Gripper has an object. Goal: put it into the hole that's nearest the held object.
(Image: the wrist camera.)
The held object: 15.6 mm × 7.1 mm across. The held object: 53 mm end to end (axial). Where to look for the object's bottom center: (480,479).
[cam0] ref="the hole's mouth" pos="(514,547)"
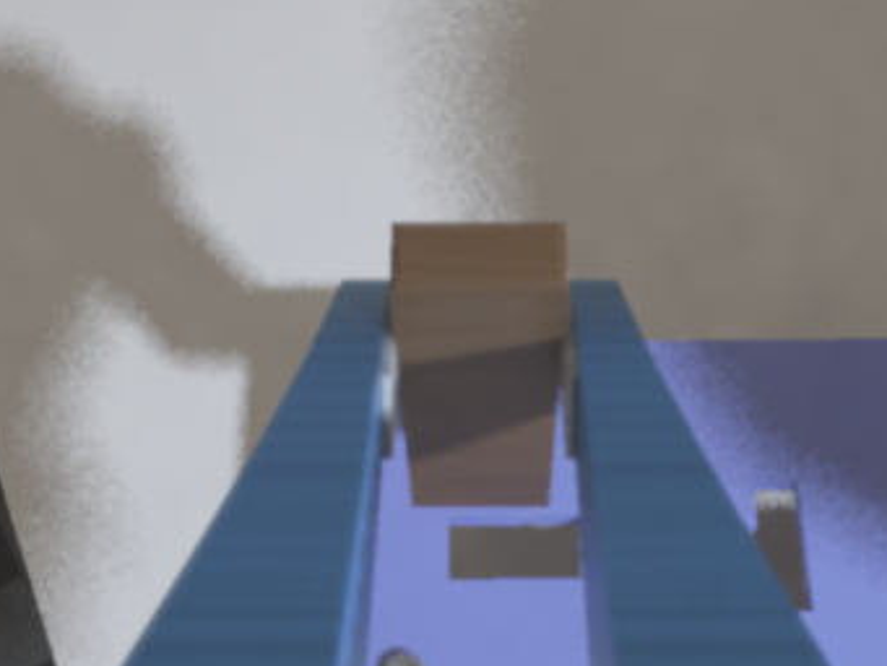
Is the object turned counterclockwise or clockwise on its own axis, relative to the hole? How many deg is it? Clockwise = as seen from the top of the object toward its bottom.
clockwise, 1 degree
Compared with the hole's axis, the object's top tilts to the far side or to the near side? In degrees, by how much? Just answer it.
0 degrees
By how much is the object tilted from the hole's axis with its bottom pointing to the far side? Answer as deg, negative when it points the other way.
0
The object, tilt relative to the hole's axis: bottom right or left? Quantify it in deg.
0 degrees
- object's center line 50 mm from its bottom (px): (478,268)
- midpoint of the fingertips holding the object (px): (479,310)
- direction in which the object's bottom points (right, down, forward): [0.00, 0.55, 0.84]
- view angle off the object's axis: 22 degrees
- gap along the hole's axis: 21.5 mm
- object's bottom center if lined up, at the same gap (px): (517,483)
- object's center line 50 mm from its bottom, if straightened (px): (478,268)
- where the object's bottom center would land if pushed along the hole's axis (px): (481,544)
